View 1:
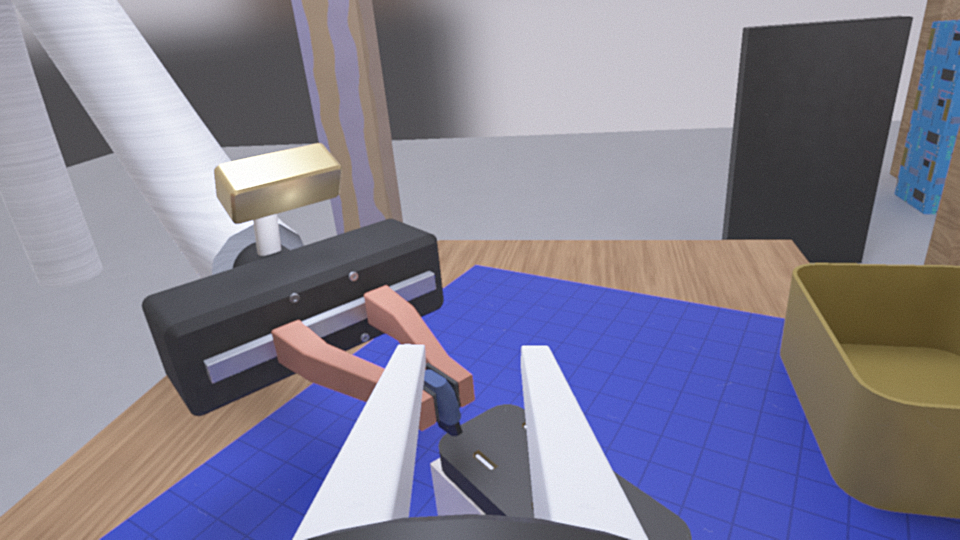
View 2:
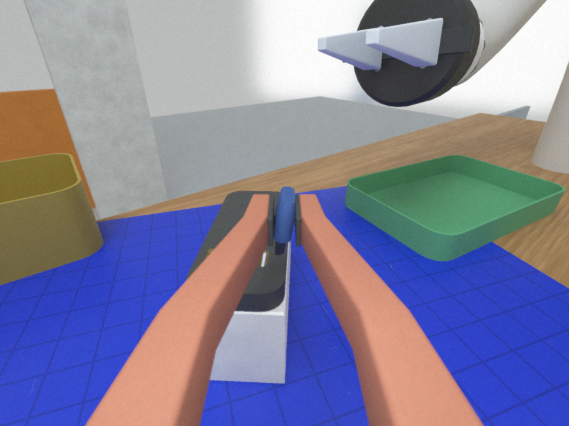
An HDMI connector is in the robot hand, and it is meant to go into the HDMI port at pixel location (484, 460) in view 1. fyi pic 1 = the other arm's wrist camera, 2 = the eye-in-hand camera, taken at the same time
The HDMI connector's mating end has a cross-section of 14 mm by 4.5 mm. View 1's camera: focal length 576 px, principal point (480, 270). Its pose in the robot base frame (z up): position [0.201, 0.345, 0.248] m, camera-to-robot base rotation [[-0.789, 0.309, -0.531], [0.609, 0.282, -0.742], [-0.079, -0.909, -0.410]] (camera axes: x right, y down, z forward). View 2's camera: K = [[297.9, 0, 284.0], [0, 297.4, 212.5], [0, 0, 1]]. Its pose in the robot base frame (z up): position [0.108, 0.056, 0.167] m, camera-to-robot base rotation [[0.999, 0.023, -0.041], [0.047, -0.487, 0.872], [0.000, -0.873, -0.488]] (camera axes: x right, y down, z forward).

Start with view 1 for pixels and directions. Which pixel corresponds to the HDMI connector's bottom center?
(449, 428)
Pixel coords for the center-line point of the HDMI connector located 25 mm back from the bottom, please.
(434, 383)
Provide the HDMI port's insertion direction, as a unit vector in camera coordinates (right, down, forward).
[0.08, 0.91, 0.41]
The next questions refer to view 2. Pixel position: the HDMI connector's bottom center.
(279, 245)
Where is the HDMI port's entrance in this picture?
(263, 258)
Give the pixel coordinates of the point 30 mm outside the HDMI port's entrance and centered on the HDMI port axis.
(261, 208)
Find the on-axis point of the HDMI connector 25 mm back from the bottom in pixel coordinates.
(287, 200)
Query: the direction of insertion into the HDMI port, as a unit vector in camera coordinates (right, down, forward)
[0.00, 0.87, 0.49]
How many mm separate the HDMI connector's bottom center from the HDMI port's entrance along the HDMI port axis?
16.0 mm
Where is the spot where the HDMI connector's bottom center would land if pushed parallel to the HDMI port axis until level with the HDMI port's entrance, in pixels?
(279, 272)
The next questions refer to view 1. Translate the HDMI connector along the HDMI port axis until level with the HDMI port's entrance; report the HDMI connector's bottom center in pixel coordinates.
(452, 457)
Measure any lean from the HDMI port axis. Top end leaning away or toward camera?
toward
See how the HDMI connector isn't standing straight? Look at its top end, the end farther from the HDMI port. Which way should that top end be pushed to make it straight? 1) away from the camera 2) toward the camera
1
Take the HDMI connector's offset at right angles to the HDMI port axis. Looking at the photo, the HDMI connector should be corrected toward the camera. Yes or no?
Yes
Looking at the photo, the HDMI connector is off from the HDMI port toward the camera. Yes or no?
No
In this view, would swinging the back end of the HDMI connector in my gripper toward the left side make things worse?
Yes
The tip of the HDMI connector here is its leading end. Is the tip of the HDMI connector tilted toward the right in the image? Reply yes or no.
yes
